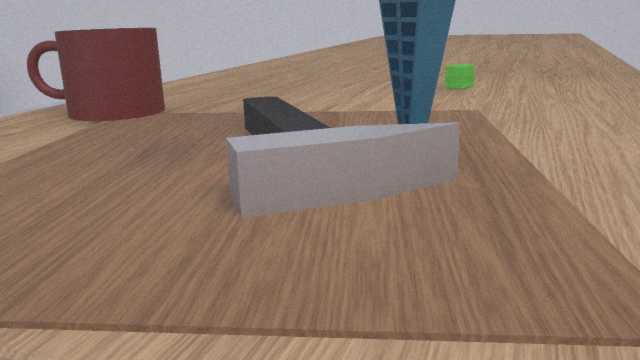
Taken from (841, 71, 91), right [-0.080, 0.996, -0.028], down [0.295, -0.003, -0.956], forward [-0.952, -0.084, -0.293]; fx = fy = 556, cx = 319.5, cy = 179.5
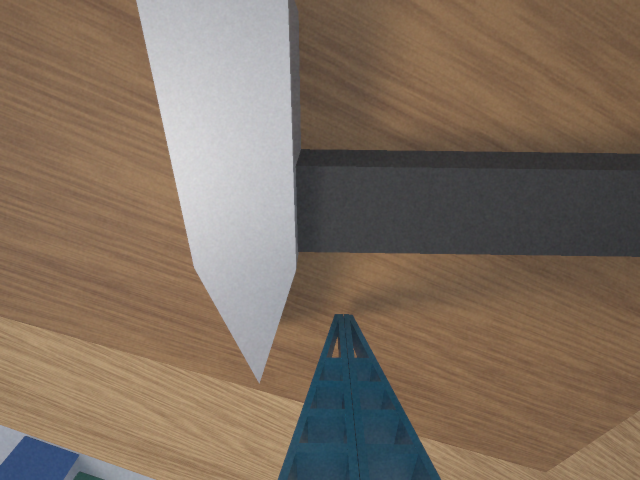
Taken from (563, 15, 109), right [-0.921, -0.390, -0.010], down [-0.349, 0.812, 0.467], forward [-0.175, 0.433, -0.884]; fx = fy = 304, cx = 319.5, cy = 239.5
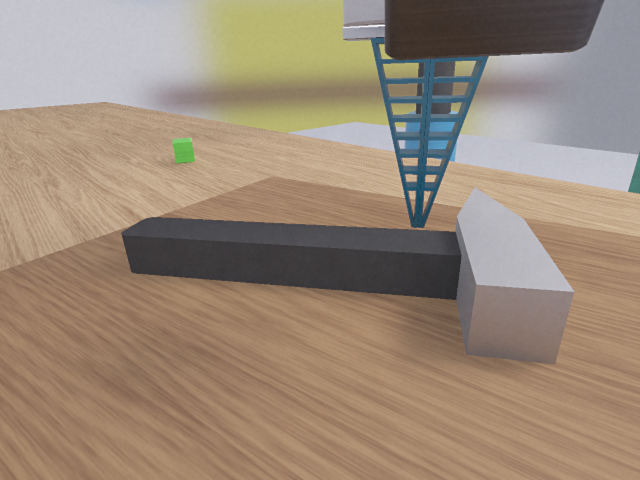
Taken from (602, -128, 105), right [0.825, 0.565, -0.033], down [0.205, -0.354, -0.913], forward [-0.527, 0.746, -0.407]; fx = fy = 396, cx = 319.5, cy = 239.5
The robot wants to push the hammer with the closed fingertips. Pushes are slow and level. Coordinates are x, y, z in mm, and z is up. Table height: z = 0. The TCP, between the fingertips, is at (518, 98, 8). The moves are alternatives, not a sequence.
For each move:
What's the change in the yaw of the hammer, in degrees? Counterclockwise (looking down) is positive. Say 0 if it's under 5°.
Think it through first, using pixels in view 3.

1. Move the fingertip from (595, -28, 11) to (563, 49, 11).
Center of mass: (471, 262)
Path: (503, 405) to (468, 270)
Looking along the push, its line passes 1 mm left of the center of mass.
That leaves almost no lever to turn it.
Answer: 0

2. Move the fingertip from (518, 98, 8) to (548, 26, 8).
Center of mass: (471, 262)
Path: (417, 225) to (419, 287)
Looking along the push, its line passes 24 mm right of the center of mass.
Pushing on the right turns it counterclockwise.
Answer: 32

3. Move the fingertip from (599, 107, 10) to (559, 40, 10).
Center of mass: (471, 262)
Path: (566, 244) to (453, 278)
Looking along the push, its line passes 1 mm left of the center of mass.
That leaves almost no lever to turn it.
Answer: 0

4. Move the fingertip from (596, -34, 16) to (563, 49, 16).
Center of mass: (471, 262)
Path: (507, 407) to (467, 262)
Looking along the push, its line passes 2 mm left of the center of mass.
That leaves almost no lever to turn it.
Answer: 0

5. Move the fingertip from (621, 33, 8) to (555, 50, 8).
Center of mass: (471, 262)
Path: (612, 333) to (451, 270)
Looking along the push, its line passes 2 mm left of the center of mass.
The fingertip meets that side 37° from head-on, so it slides along it, and the force ends up left of the center of mass.
That turns it clockwise.
Answer: -10

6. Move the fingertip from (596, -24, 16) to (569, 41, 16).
Center of mass: (471, 262)
Path: (513, 385) to (478, 271)
Looking along the push, its line passes 2 mm right of the center of mass.
That leaves almost no lever to turn it.
Answer: 0
